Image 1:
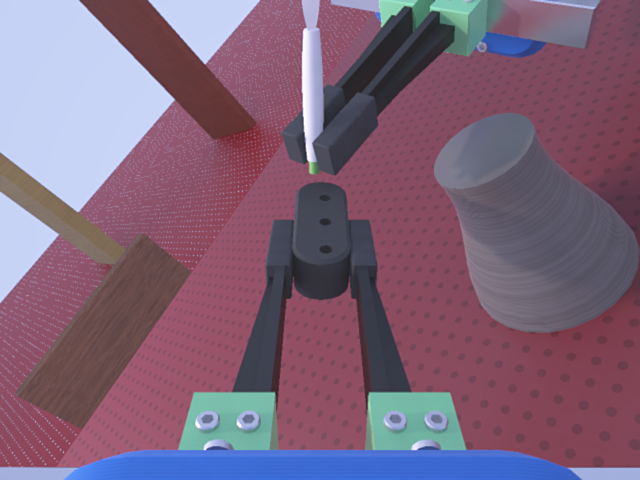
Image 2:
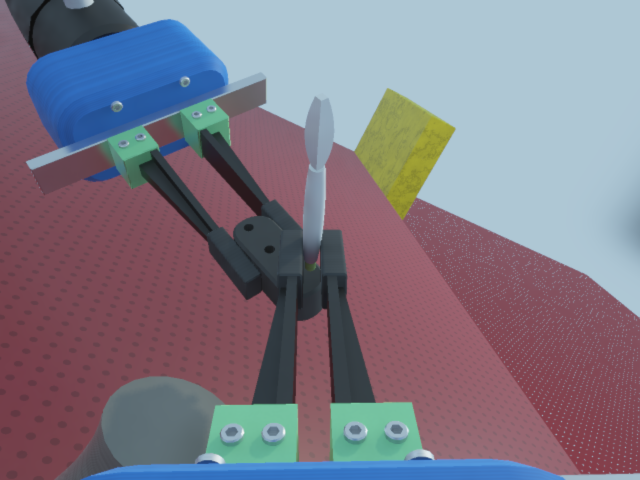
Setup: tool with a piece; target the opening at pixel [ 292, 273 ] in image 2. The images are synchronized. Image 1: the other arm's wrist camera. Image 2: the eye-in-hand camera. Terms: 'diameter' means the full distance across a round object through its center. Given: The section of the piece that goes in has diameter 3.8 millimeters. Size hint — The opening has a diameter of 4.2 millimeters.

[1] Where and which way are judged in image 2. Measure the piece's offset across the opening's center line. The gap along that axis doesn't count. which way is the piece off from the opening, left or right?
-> right
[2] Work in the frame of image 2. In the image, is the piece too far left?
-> No
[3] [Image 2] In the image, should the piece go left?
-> Yes
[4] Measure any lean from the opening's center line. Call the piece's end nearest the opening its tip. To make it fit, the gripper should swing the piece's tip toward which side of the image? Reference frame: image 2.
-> Right
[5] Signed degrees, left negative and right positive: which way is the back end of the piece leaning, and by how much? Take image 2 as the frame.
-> +3°
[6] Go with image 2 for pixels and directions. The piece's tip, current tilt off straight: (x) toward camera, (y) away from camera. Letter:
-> y
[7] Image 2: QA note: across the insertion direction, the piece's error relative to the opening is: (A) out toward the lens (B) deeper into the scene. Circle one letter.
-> A
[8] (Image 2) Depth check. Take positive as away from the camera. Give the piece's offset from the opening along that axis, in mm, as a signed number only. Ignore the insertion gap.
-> -3.1
